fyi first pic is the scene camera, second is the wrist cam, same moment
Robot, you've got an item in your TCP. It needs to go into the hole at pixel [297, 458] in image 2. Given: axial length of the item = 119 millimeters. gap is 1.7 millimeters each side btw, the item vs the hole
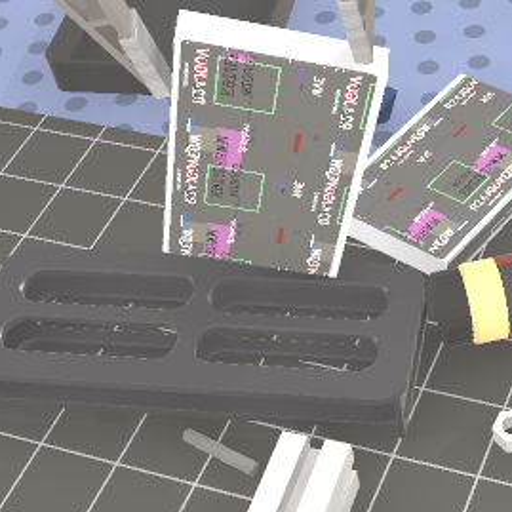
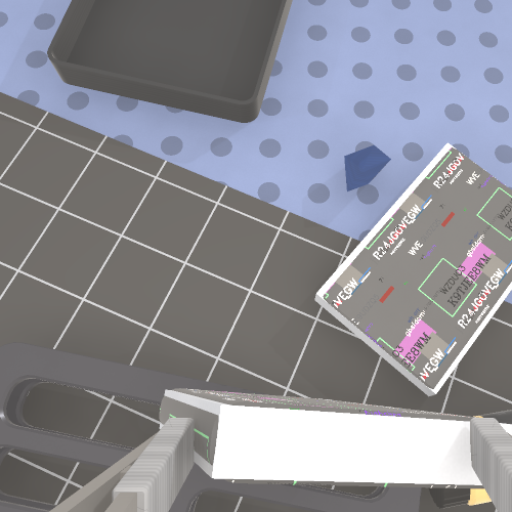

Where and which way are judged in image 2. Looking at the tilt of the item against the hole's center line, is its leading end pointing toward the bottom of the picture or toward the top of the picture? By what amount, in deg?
up, 6°
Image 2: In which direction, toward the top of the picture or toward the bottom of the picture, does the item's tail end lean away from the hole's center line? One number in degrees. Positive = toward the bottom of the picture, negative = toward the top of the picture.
6
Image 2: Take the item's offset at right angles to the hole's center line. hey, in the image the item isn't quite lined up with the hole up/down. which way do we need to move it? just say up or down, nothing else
down
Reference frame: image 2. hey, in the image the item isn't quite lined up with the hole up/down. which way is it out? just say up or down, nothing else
up
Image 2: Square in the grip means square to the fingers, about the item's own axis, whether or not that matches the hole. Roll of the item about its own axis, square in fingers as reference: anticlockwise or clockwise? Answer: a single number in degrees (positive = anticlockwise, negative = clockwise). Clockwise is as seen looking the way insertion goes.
-5
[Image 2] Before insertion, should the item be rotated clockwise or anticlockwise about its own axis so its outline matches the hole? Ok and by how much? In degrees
clockwise, 8°
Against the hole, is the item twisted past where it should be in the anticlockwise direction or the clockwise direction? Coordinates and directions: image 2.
anticlockwise
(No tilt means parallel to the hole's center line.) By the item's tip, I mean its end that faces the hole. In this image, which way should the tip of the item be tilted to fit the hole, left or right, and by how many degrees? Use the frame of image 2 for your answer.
Right, 17 degrees
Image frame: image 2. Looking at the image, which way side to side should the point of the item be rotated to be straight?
Right
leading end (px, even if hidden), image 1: [250, 251]
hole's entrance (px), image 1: [298, 297]
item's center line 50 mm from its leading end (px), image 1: [262, 174]
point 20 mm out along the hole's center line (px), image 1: [291, 266]
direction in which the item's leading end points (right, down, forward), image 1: [-0.22, 0.49, 0.84]
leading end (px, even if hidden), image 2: [253, 414]
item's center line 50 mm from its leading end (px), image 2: [289, 424]
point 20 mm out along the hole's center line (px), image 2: [299, 460]
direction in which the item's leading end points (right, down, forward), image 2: [-0.36, 0.25, 0.90]
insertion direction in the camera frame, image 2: [-0.08, 0.37, 0.93]
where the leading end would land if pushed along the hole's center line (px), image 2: [255, 416]
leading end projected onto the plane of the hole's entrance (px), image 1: [256, 273]
